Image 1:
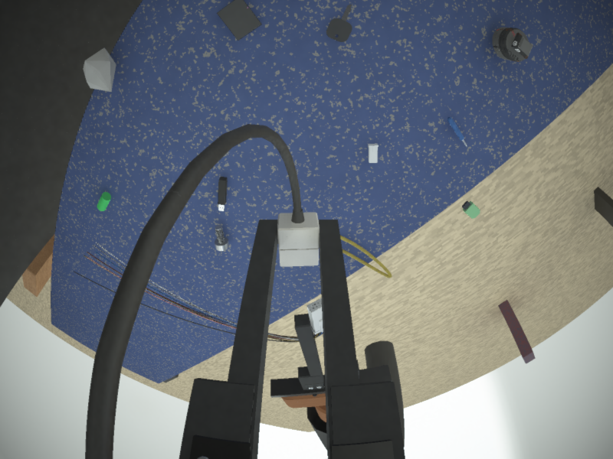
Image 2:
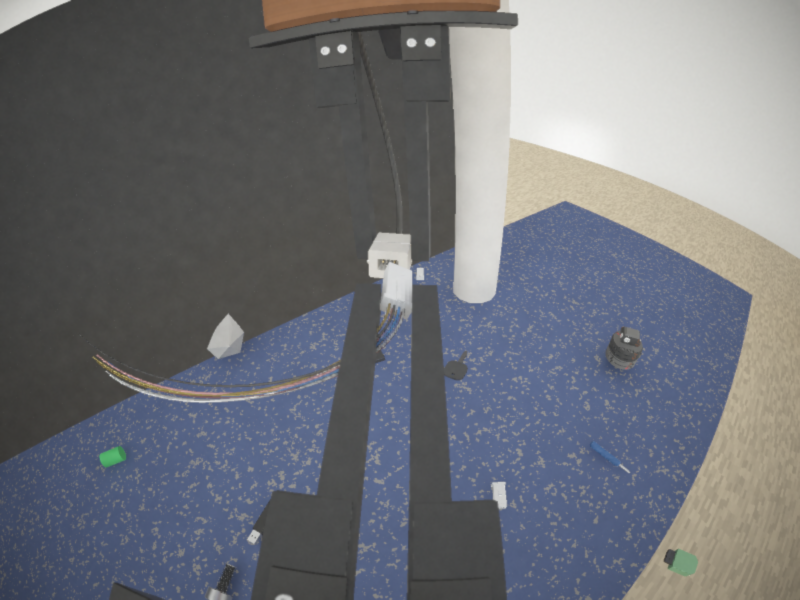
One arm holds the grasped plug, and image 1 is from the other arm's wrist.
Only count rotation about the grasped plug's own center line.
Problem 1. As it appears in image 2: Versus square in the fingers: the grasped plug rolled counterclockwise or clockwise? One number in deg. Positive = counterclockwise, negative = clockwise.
-24
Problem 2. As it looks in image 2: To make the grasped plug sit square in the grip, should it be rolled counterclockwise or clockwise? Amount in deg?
counterclockwise, 24°
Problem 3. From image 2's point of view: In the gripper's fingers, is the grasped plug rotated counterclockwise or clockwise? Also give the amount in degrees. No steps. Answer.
clockwise, 24°
